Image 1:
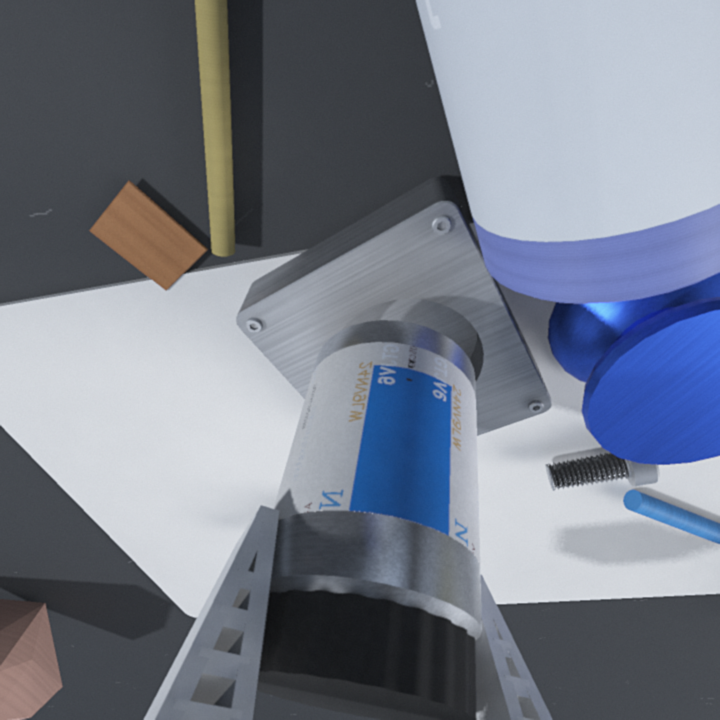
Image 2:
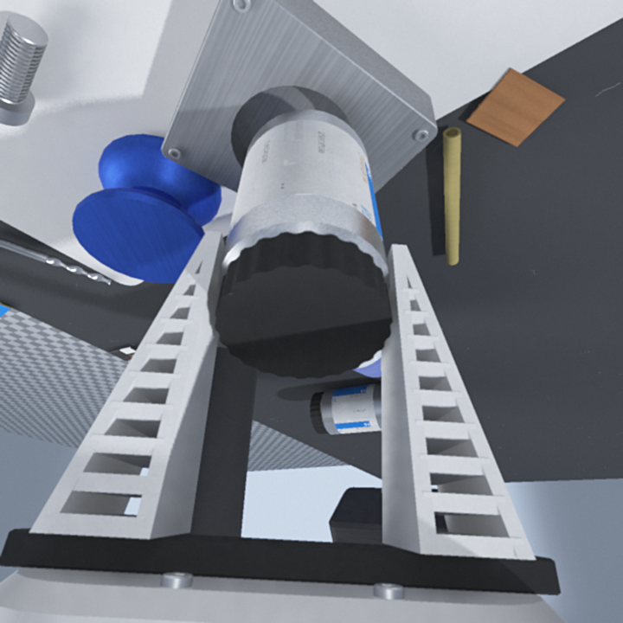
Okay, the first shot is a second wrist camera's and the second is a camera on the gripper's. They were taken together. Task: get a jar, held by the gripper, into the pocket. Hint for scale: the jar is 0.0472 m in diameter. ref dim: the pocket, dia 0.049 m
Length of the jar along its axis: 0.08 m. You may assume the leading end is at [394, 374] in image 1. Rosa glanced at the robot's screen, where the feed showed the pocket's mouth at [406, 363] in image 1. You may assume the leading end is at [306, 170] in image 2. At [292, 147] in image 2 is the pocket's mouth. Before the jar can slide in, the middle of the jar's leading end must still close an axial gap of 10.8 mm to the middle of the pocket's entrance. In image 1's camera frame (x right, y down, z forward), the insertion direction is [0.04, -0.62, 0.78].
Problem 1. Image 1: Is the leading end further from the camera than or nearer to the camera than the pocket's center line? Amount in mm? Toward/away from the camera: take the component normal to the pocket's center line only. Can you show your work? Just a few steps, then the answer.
Image 1: leading end at [394, 374], pocket at [406, 363]
Image 2: leading end at [306, 170], pocket at [292, 147]
Let g be the gap along the axis, d the offset away from image 1's camera, and s the offset to the right in image 1
s ≈ -4.1 mm
In image 1 it looks 2.9 mm out along the axis: 0.63 g + 0.78 d + 0.02 s = 2.9
In image 2 it looks 7.7 mm out along the axis: 0.59 g - 0.64 d + 0.48 s = 7.7
Solving: g = 10.9 mm, d = -5.0 mm
So: 5.0 mm nearer
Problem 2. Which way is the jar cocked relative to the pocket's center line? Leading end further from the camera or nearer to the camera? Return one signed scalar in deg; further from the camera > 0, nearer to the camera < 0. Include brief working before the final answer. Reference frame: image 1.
Leading end at [394, 374]
50 mm back along its center line: [372, 538]
If it were straight, that would be at [397, 524]
The difference has a component of 17.6 px further from the camera
At about 2.5 px/mm, that's 17.6 / 2.5 = 7.0 mm
Its tail end leans asin(7.0 / 50) = 8° that way, so its leading end points nearer to the camera
So: -8
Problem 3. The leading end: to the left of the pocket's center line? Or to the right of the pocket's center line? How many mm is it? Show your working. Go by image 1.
Leading end at [394, 374], pocket at [406, 363]
Gap along the axis ≈ 10.8 mm
Pushed straight in, it lands at [393, 352]
Its miss has a component of 12.8 px to the left
Scale that way ≈ 3.12 px/mm
Offset = 12.8 / 3.12 = 4.1 mm
So: 4.1 mm left
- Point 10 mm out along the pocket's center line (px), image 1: [408, 384]
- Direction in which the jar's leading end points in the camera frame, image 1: [0.15, -0.73, 0.67]
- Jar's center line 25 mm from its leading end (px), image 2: [306, 207]
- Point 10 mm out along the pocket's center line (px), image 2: [291, 163]
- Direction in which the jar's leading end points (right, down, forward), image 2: [0.00, -0.74, 0.67]
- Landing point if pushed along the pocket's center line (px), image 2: [308, 152]
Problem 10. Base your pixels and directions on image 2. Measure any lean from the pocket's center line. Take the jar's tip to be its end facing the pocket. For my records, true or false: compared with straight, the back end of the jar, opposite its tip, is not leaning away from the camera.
True
